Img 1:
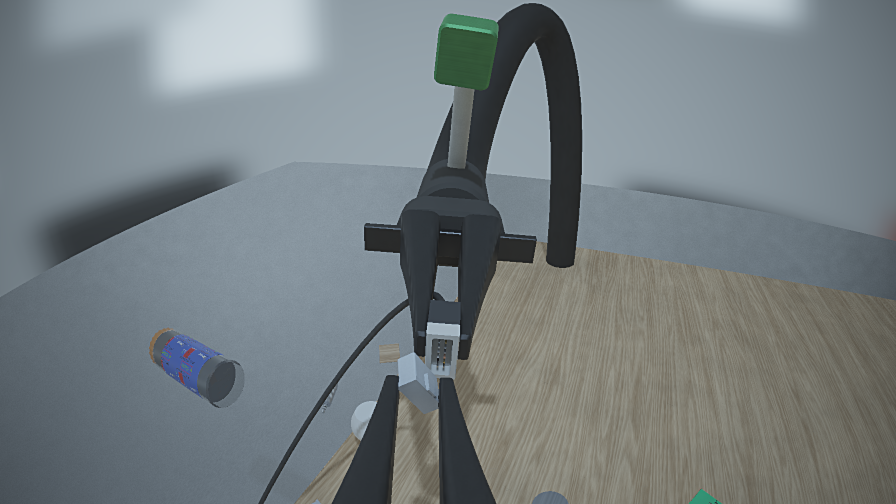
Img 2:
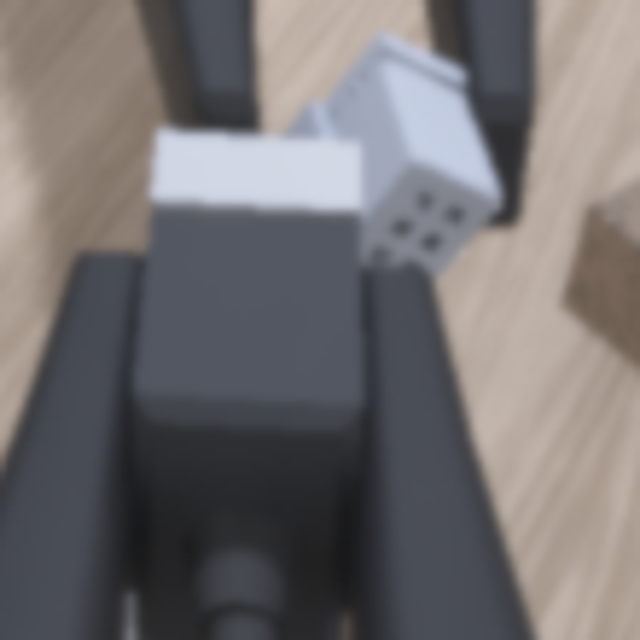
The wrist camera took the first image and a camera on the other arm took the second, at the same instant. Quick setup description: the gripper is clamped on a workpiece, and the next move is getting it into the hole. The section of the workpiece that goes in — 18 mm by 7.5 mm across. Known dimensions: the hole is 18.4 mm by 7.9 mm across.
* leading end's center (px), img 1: [417, 368]
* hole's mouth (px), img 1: [441, 357]
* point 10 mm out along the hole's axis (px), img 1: [440, 375]
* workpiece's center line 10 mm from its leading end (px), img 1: [419, 388]
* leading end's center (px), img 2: [384, 274]
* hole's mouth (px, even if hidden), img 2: [253, 267]
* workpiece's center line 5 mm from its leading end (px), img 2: [371, 230]
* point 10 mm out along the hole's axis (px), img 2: [258, 167]
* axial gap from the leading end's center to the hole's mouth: 0.4 cm
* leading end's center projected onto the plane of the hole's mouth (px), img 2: [385, 311]
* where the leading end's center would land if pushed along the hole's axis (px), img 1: [418, 362]
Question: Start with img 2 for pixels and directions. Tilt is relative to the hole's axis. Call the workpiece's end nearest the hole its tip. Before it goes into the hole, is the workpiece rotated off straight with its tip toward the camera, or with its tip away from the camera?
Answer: It's rotated with its tip toward the camera.
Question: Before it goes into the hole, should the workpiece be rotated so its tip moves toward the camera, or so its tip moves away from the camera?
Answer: It should be rotated so its tip moves away from the camera.
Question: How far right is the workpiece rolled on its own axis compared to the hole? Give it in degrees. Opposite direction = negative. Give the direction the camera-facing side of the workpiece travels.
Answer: +32
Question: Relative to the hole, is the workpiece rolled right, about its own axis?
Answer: yes
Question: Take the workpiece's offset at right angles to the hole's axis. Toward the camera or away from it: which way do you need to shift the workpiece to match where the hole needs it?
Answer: Toward
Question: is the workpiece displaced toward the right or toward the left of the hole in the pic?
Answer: toward the right
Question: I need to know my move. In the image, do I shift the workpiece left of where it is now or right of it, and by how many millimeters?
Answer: Left of it, 9 mm
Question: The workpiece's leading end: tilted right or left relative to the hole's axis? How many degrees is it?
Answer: 10° right
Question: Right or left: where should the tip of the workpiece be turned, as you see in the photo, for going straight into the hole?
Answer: left
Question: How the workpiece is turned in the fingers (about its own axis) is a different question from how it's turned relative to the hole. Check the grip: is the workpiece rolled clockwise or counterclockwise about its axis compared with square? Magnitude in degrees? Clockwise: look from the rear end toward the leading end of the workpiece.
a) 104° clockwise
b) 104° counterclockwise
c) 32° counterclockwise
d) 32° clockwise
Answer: c
